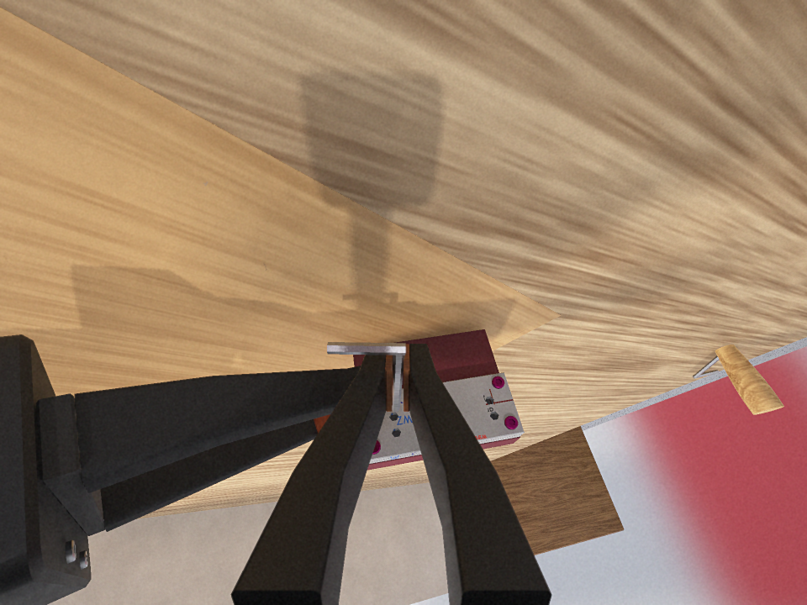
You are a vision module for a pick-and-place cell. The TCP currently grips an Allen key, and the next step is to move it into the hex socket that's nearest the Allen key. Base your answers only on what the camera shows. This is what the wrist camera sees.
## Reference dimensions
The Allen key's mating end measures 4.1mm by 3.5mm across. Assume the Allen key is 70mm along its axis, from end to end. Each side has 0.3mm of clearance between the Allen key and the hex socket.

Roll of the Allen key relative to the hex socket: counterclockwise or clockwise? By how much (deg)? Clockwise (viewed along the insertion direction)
Hard to tell from this view: somewhere between 31° clockwise and 1° clockwise. I'd look again from closer, or from another side.

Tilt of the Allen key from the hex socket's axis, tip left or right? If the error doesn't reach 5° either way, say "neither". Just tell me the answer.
neither

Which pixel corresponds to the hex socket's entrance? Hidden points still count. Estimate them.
[393, 416]

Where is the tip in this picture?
[395, 408]

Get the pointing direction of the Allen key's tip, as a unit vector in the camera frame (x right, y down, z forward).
[-0.04, 0.54, 0.84]

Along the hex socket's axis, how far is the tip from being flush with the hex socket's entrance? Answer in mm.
12.1 mm

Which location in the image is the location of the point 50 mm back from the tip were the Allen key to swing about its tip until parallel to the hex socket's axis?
[395, 368]

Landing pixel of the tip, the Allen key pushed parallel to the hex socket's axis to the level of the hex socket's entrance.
[395, 415]
